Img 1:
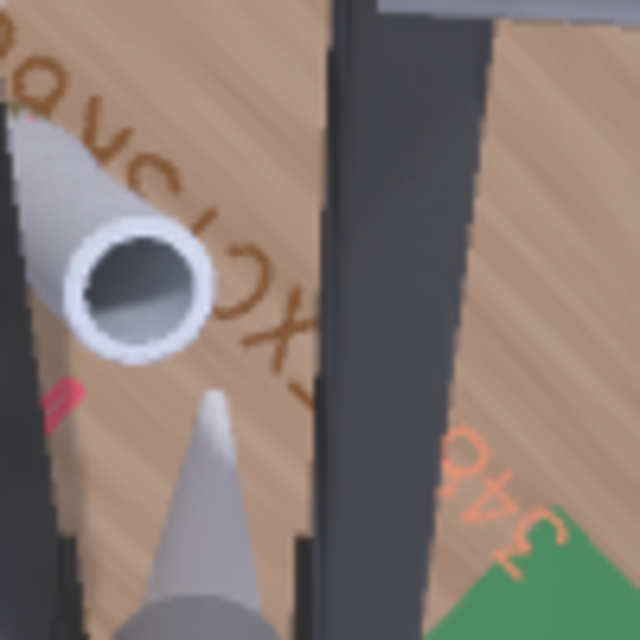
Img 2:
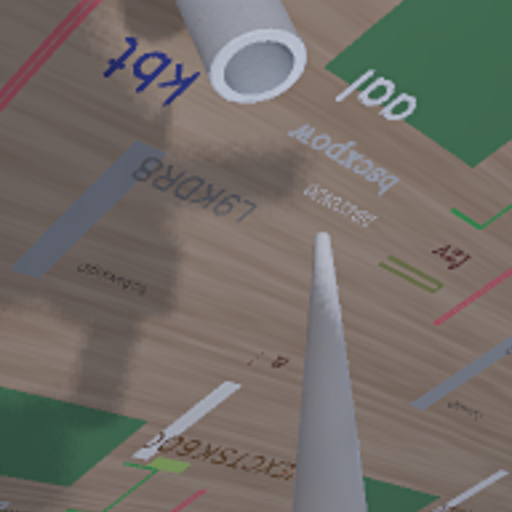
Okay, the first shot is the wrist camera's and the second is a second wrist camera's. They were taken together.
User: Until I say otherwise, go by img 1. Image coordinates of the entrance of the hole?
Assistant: [140, 291]
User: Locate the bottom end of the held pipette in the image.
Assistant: [214, 399]
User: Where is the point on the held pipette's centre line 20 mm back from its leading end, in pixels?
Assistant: [207, 505]
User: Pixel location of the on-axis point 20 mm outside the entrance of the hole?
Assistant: [185, 331]
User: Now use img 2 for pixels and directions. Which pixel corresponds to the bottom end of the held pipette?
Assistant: [322, 235]
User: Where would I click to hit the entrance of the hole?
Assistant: [259, 68]
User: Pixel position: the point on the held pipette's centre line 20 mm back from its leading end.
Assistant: [325, 362]
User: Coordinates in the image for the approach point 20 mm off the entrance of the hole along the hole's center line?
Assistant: [298, 152]
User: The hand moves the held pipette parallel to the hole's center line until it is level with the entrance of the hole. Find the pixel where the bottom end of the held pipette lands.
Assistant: [254, 83]
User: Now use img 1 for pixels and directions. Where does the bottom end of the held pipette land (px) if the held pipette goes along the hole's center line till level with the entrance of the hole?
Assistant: [133, 322]
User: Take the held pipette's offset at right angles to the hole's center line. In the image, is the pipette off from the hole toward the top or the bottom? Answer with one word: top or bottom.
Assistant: bottom
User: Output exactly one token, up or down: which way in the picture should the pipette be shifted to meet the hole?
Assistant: up
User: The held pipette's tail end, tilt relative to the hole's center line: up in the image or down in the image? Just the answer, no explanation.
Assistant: down
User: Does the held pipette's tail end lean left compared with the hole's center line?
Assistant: yes
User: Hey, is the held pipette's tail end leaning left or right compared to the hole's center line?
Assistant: left
